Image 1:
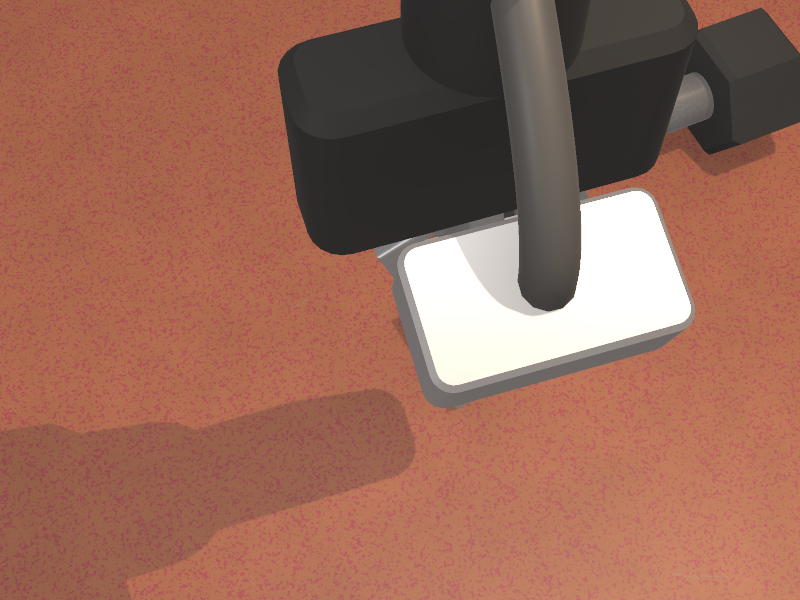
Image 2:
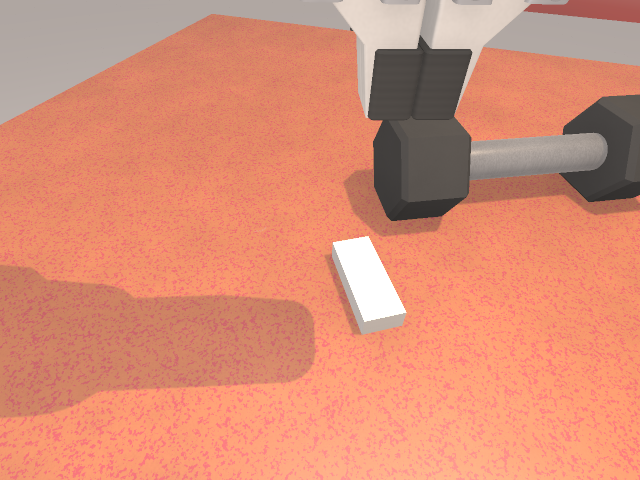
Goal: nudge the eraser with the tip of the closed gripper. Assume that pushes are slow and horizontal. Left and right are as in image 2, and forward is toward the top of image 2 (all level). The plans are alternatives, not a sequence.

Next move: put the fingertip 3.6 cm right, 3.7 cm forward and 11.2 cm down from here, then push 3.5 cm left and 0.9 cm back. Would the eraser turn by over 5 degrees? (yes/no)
yes

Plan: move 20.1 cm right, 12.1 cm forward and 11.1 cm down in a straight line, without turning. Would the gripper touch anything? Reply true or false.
true

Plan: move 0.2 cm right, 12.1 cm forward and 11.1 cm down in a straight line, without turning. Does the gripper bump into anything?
Yes.

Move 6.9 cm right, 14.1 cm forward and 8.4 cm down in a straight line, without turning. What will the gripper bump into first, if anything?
The dumbbell

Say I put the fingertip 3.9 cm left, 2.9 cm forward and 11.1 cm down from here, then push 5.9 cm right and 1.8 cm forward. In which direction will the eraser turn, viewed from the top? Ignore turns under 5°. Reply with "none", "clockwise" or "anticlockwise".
clockwise

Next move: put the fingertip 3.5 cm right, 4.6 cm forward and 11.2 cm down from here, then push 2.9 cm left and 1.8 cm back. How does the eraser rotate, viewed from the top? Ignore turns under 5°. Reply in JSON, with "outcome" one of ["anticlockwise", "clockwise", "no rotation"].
{"outcome": "clockwise"}

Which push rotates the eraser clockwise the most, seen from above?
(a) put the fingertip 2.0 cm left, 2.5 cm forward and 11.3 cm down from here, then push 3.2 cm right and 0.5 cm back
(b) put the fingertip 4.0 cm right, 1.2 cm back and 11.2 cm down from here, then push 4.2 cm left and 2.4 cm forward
(b)

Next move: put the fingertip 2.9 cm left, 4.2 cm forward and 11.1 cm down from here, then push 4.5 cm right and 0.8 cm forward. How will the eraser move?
It slides, and turns clockwise by about 60° (seen from above).

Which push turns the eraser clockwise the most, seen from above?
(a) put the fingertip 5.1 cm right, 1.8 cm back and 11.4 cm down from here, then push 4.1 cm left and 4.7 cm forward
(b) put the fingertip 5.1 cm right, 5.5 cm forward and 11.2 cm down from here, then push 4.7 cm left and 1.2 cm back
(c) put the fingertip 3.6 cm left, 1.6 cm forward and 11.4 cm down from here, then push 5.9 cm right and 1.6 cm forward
(a)
